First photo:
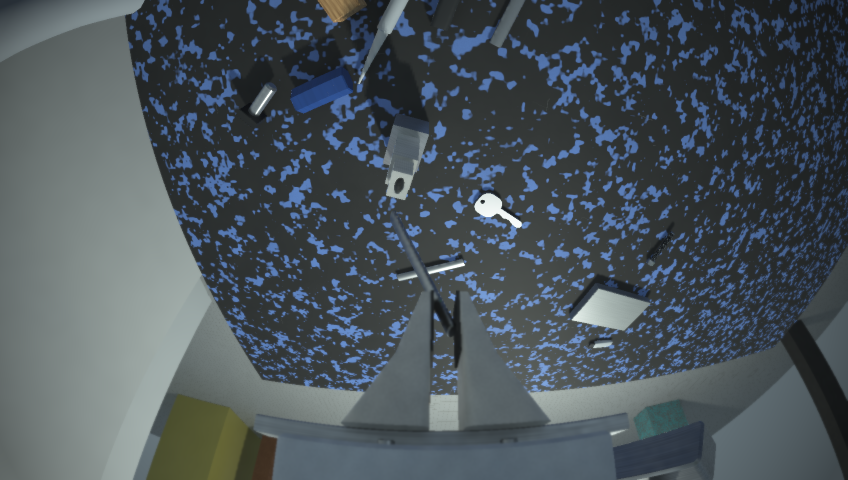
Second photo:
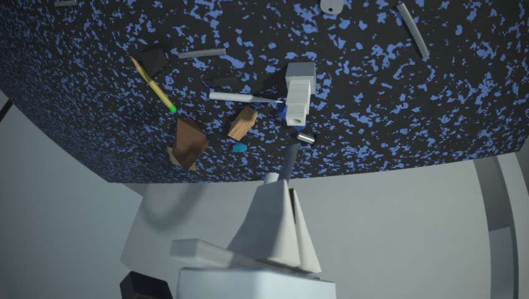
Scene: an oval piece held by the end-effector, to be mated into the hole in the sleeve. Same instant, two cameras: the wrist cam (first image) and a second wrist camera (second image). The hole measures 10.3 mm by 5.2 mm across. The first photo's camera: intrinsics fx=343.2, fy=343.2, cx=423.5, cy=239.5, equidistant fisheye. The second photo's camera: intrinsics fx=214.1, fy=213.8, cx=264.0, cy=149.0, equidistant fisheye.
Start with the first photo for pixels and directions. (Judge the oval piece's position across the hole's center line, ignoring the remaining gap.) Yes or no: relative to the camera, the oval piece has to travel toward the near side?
Yes
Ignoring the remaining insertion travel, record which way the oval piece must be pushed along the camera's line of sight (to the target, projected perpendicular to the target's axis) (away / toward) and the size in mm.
Toward, 2.3 mm
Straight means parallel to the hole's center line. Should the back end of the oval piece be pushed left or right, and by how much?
Left, 23.7°
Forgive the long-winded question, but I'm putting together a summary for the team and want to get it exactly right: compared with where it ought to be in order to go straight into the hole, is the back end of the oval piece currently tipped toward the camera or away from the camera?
Away
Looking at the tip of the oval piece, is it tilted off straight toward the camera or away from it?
Toward
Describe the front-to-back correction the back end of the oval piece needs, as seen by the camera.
Leaning toward the camera
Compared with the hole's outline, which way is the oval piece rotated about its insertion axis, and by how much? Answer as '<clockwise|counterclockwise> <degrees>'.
counterclockwise 16.7
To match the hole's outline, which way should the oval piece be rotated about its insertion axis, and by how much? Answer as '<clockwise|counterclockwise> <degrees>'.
clockwise 16.7
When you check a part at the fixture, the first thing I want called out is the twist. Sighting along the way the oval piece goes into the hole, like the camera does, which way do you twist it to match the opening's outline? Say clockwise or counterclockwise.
clockwise
